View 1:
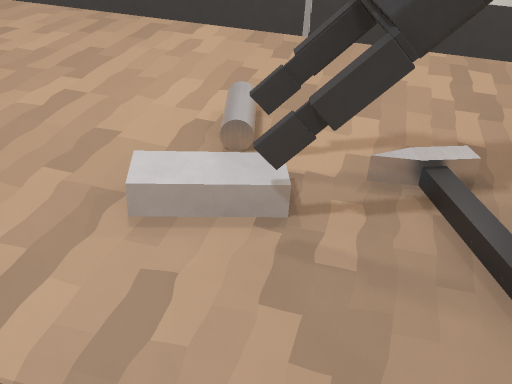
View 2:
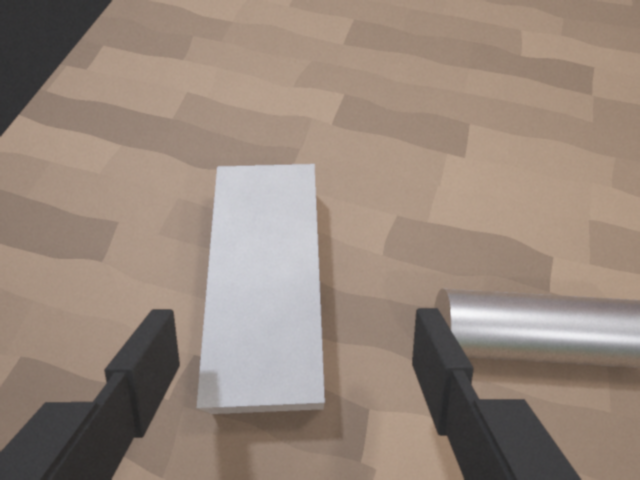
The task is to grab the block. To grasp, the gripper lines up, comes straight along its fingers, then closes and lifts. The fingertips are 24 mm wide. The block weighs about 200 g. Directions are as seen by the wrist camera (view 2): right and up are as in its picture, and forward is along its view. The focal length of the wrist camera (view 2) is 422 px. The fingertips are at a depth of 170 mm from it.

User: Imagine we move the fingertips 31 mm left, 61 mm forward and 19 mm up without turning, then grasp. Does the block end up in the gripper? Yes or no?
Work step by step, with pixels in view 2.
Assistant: Open fingertips: (158, 277) and (332, 276)
Their height above the table: 14 mm
Way in: clear.
The fingers overlap it by 36 mm from their tips.
Width at the pads: 55 mm
Once gripped, the pads press on it head-on.
Weight: about 200 g
Center of mass: (266, 280)
The pads can hold that.
Answer: Yes
